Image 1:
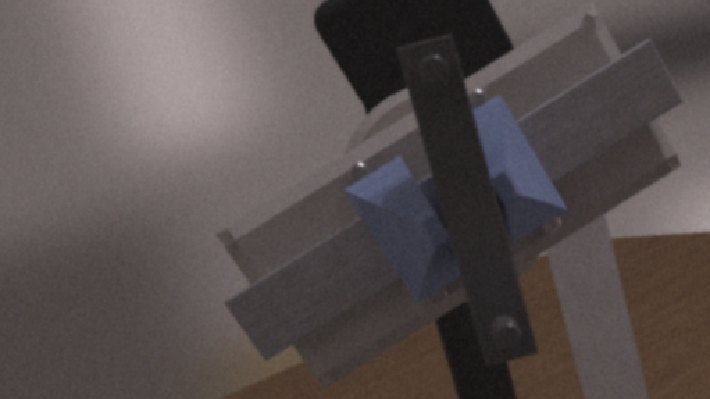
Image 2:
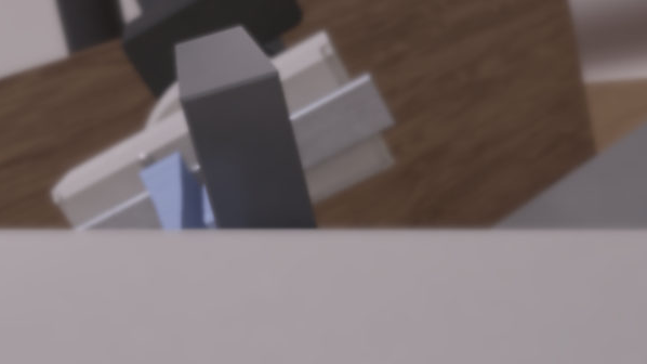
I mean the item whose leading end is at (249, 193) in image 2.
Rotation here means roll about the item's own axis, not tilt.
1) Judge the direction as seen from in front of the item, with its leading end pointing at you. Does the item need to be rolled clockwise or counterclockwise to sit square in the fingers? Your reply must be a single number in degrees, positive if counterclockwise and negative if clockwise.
+16

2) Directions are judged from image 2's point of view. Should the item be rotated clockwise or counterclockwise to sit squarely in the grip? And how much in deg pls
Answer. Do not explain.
clockwise, 16°
